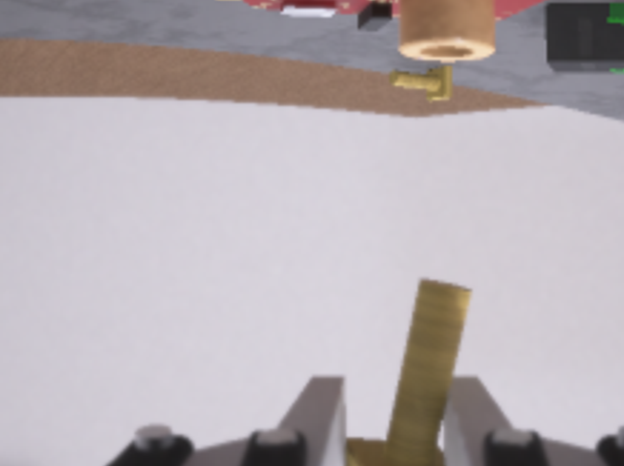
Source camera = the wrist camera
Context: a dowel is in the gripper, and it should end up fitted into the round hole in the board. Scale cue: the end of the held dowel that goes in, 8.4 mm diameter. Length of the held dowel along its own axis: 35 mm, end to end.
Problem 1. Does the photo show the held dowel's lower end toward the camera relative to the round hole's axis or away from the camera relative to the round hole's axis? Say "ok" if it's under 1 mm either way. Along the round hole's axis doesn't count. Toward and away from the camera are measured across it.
toward
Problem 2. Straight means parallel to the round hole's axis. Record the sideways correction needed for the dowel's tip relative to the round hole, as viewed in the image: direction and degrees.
Left, 11°
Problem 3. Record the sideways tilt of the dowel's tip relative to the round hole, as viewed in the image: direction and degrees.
Right, 11°
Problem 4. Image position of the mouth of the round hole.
(447, 52)
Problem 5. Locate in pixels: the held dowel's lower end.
(445, 284)
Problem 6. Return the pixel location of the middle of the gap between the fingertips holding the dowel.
(395, 415)
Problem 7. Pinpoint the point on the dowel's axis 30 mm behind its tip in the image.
(407, 460)
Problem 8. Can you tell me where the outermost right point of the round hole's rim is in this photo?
(474, 52)
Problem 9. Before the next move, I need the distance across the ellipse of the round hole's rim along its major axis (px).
55 px
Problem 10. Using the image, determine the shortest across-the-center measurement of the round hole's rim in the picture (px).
11 px
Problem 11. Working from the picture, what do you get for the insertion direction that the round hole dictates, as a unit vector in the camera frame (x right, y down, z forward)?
[0.00, -0.98, -0.18]
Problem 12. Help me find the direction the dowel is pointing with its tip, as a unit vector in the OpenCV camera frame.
[0.20, -0.97, -0.15]
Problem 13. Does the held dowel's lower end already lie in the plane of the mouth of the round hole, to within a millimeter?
no
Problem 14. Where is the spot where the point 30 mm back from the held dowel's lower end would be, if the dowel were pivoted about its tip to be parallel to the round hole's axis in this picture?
(442, 462)
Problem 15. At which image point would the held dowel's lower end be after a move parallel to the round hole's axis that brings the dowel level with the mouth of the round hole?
(446, 48)
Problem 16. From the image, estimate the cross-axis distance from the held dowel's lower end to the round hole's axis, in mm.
2.6 mm
